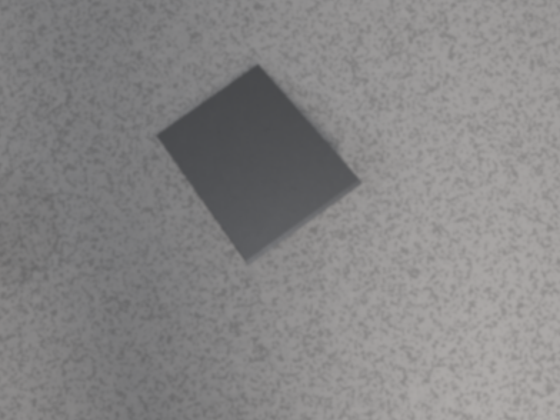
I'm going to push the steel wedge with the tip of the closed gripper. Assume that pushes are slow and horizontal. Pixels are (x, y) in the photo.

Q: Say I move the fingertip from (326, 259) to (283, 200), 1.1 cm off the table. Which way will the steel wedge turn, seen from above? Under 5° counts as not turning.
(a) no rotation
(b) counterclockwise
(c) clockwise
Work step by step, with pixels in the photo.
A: In the photo, it goes mostly up.
The center of mass is at (264, 175).
The push's line passes through the center of mass.
Pushing up, through the center of mass, slides it with almost no turn.
Answer: a
